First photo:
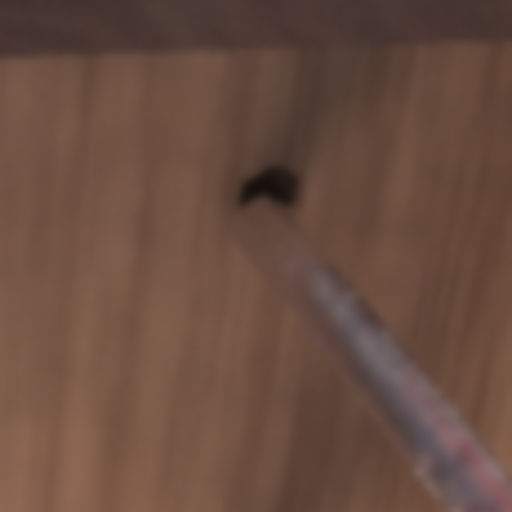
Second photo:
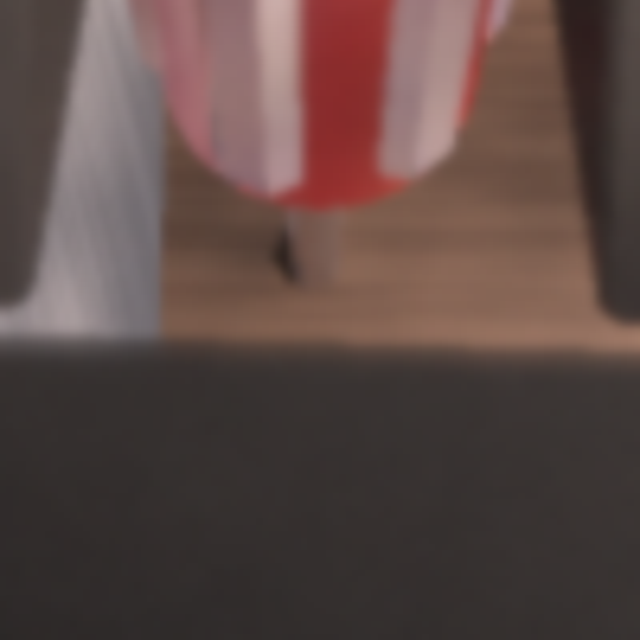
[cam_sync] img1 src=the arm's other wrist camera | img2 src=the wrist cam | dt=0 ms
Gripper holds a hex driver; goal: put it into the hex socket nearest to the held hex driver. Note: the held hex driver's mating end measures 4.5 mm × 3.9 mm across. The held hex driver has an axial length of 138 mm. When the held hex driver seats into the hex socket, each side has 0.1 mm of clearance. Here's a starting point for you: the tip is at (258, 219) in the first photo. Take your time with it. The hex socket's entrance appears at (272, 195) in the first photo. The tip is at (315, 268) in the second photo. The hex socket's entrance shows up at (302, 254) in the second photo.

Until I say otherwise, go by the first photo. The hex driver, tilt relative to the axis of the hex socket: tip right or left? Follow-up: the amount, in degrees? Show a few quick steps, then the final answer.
Tip at (258, 219)
30 mm back along its center line: (445, 452)
If it were straight, that would be at (445, 452)
The difference has a component of 0.0 px left
At about 15.81 px/mm, that's 0.0 / 15.81 = 0.0 mm
Its back end leans asin(0.0 / 30) = 0° that way
Answer: 0°

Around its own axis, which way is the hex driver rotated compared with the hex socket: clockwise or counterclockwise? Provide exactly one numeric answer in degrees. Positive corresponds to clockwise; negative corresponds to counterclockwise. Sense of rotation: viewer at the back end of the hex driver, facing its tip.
1

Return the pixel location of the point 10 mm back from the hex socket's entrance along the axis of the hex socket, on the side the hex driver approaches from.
(330, 265)

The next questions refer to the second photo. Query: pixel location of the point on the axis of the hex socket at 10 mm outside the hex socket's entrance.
(302, 228)

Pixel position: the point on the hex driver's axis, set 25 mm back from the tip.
(317, 200)

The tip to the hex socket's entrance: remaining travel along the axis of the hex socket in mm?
1.3 mm

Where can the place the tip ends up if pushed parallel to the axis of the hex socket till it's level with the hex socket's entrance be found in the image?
(315, 271)

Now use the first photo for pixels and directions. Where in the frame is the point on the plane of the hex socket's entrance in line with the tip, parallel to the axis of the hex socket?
(250, 210)
